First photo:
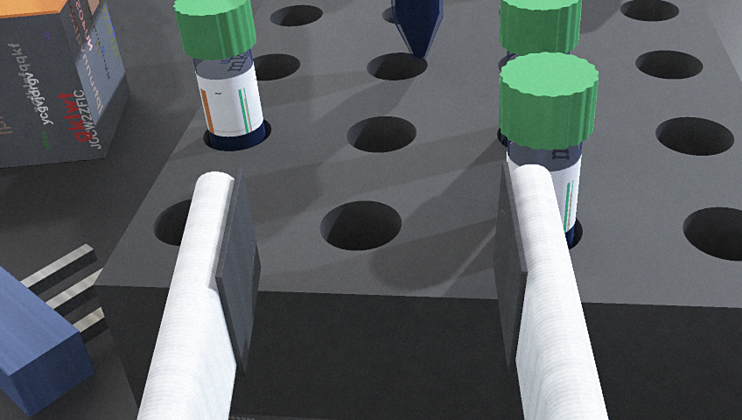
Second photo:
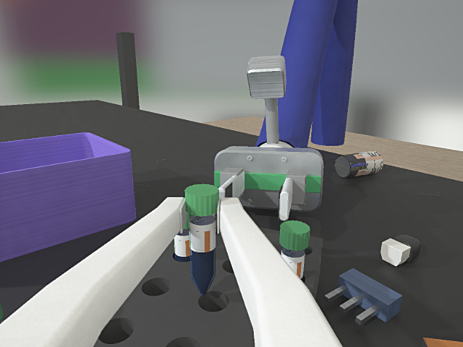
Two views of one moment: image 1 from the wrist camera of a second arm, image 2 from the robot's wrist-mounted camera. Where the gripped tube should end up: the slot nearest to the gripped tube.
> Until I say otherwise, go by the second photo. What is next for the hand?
Shift the gripped tube 5.4 mm right and 3.1 mm towards the camera. Then push it straight in.
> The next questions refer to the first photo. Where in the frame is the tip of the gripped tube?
[419, 58]
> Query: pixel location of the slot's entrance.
[397, 66]
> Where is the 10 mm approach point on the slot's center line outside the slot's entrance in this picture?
[395, 30]
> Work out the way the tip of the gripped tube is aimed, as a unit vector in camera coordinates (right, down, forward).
[0.08, 0.80, 0.59]
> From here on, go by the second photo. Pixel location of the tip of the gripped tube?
[203, 293]
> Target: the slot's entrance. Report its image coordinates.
[213, 301]
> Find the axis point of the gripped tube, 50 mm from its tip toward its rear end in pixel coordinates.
[202, 207]
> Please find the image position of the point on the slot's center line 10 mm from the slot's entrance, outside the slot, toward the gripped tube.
[213, 284]
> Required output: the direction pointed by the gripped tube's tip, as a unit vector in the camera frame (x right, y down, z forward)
[-0.02, 0.95, 0.31]
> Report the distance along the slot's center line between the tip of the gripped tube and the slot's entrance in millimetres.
2.5 mm
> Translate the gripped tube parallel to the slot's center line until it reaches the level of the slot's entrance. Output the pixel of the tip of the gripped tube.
[203, 297]
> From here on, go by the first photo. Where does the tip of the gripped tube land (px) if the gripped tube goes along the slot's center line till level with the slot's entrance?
[420, 66]
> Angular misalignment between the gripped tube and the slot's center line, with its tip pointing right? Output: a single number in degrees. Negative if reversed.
0
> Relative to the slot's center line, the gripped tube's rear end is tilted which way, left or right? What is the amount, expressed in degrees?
0 degrees
